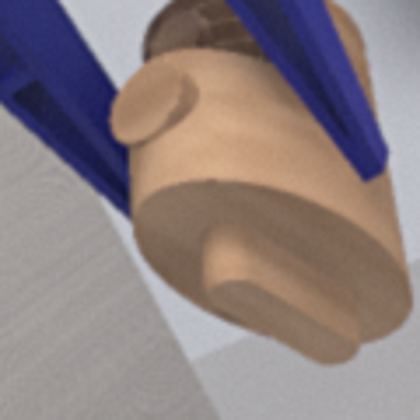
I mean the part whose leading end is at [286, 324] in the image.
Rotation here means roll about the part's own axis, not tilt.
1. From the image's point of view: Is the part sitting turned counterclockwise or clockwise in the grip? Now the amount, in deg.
Counterclockwise, 3°
